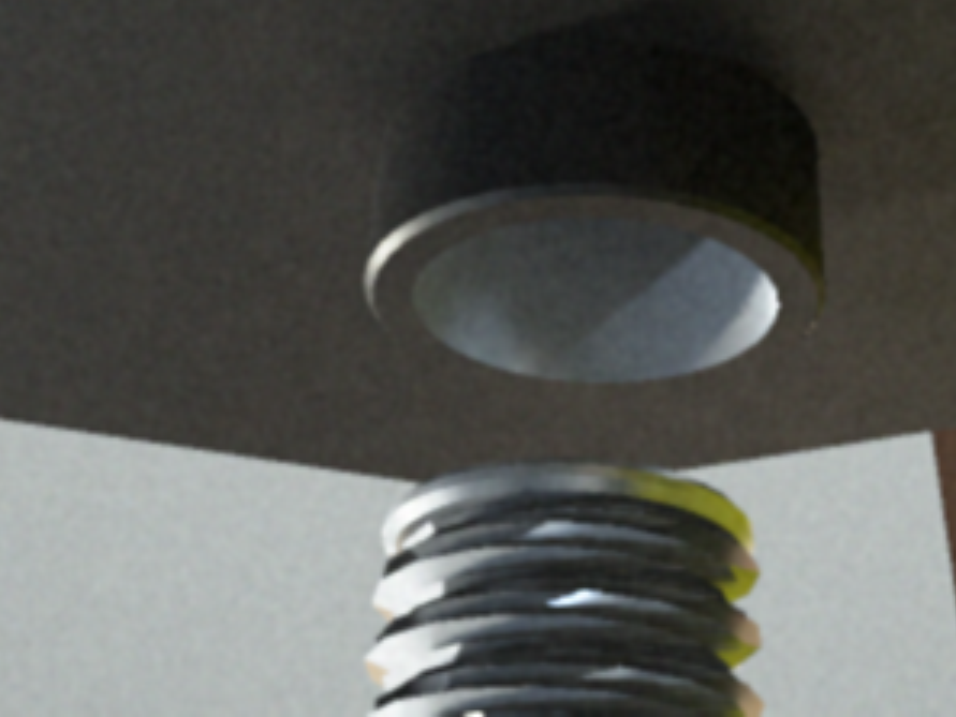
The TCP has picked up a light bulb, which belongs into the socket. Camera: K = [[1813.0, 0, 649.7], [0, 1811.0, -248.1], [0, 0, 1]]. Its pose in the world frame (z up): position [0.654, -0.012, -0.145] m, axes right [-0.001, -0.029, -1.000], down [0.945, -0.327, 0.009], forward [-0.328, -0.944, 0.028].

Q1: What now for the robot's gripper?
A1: Shift the light bulb 0.0007 m right and 0.0007 m to the near side. Then push it straight in.
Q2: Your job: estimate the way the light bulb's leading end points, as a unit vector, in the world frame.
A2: [-0.92, -0.39, 0.00]
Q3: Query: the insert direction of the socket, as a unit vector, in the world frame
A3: [-0.92, -0.40, 0.00]
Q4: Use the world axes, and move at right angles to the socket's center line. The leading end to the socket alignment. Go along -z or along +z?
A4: -z
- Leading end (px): (571, 522)
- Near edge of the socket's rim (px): (599, 218)
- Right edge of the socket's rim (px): (775, 311)
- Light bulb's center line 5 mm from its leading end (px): (565, 642)
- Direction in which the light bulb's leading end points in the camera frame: [0.02, -0.74, 0.67]
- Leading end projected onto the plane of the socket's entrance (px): (579, 312)
